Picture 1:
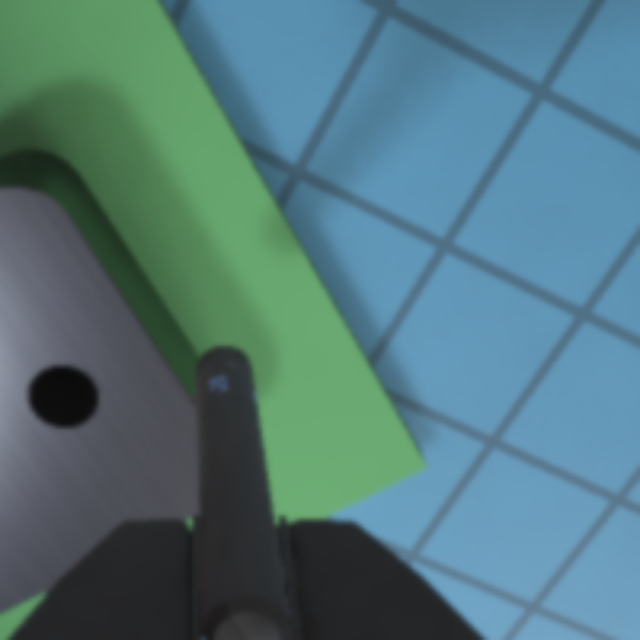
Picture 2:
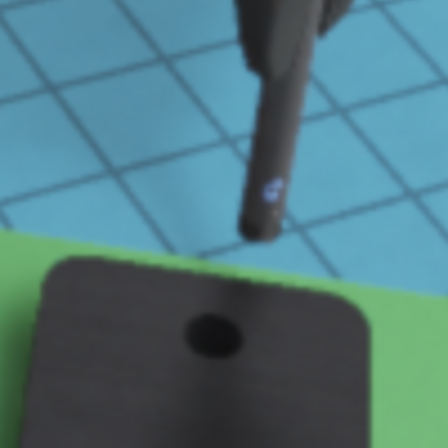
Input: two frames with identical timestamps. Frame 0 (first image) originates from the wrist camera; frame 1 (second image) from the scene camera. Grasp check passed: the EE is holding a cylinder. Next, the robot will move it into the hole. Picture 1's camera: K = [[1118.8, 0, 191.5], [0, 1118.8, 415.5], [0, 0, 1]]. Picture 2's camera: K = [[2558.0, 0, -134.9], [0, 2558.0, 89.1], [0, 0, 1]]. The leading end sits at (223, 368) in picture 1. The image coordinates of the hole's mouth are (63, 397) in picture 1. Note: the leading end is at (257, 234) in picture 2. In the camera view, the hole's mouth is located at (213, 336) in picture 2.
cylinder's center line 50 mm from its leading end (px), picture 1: (239, 546)
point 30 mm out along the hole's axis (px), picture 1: (40, 500)
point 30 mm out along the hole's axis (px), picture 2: (240, 220)
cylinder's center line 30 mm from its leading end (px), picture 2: (278, 113)
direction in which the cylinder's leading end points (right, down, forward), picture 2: [-0.03, 0.77, 0.63]
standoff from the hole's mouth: 4.2 mm
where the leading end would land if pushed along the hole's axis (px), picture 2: (254, 249)
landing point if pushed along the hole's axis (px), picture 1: (223, 357)
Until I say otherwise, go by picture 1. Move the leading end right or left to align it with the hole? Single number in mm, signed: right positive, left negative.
-23.8
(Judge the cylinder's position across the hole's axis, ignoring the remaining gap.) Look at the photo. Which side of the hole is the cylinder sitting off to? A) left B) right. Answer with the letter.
B
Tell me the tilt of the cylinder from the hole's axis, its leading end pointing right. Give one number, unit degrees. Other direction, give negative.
0.0
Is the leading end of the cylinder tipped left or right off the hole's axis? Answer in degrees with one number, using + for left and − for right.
0.0
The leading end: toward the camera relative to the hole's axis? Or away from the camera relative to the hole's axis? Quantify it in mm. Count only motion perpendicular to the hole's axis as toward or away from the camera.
toward, 9.1 mm
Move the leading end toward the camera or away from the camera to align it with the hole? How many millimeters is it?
away, 9.1 mm
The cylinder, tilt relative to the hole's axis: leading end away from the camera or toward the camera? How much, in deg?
away, 3.0°
